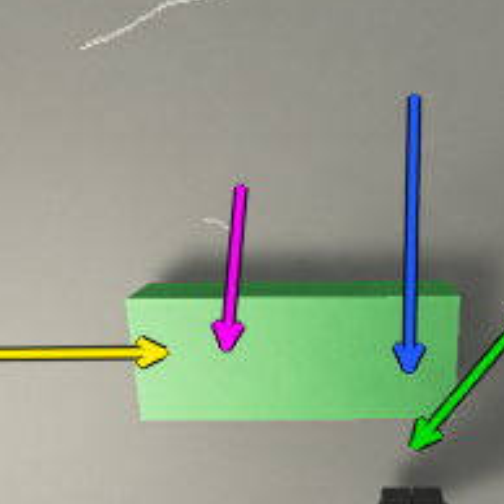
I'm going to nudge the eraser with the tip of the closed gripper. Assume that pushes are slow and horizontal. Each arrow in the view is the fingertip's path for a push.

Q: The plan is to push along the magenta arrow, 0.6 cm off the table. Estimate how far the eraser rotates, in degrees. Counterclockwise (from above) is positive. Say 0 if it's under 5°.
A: 23
